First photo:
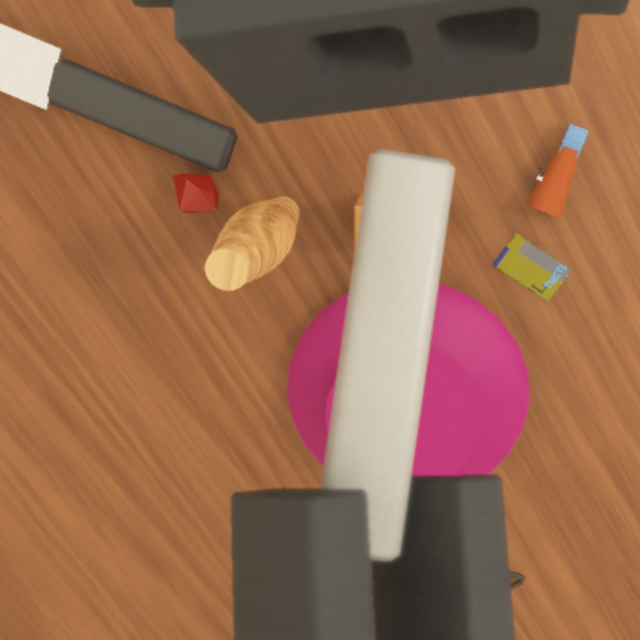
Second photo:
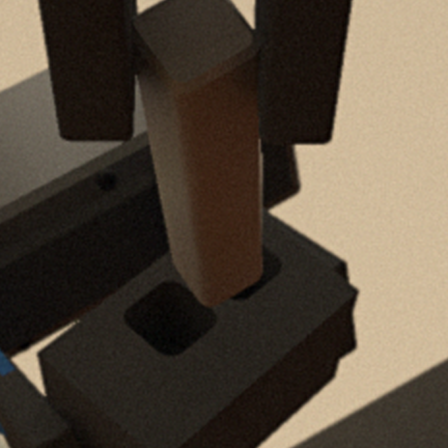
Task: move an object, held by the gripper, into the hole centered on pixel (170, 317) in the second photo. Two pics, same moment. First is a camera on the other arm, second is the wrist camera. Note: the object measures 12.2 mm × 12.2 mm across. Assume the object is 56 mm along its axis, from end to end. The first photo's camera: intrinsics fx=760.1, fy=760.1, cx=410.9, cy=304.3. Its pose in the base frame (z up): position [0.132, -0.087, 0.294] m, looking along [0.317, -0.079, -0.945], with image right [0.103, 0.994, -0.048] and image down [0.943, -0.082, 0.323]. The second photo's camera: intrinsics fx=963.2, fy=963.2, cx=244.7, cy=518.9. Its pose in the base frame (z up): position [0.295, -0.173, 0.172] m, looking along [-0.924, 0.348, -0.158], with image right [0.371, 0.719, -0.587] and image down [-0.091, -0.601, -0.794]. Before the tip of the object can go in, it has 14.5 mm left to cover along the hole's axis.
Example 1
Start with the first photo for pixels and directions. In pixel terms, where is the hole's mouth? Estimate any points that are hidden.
(360, 53)
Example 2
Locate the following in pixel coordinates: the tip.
(410, 161)
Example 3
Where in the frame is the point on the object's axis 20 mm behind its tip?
(390, 298)
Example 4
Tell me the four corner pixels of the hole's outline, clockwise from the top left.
(298, 37), (401, 23), (416, 68), (325, 80)
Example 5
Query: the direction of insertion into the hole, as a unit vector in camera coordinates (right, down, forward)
[-0.07, -0.99, 0.13]
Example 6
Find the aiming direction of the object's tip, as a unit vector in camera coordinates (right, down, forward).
[0.14, -0.99, 0.02]
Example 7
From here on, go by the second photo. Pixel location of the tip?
(217, 267)
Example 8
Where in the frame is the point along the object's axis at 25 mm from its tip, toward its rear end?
(209, 184)
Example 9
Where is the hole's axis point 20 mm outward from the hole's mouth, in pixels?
(171, 241)
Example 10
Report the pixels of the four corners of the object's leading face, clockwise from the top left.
(175, 259), (227, 228), (260, 275), (208, 307)
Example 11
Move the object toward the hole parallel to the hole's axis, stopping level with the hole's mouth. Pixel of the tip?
(213, 320)
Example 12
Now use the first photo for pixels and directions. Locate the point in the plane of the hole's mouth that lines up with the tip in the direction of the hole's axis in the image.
(403, 67)
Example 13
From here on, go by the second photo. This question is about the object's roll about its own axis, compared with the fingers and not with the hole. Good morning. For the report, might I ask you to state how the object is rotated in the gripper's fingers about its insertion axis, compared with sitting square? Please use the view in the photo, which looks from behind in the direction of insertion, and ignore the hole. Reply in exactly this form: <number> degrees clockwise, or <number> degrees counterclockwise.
32 degrees counterclockwise
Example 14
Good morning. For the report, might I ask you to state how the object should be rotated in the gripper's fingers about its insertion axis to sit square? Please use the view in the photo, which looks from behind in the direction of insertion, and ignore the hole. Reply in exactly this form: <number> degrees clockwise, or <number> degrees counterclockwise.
32 degrees clockwise
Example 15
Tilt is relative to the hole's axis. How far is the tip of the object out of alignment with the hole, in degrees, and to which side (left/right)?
5 degrees, right
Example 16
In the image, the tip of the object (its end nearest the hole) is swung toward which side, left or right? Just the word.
right
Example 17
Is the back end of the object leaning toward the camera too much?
Yes
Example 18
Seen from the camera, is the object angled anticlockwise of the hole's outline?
No
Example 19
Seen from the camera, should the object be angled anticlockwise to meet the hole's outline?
Yes
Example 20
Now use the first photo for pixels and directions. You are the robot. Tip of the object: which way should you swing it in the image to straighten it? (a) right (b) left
b
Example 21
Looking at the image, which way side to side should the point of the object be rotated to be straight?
Left
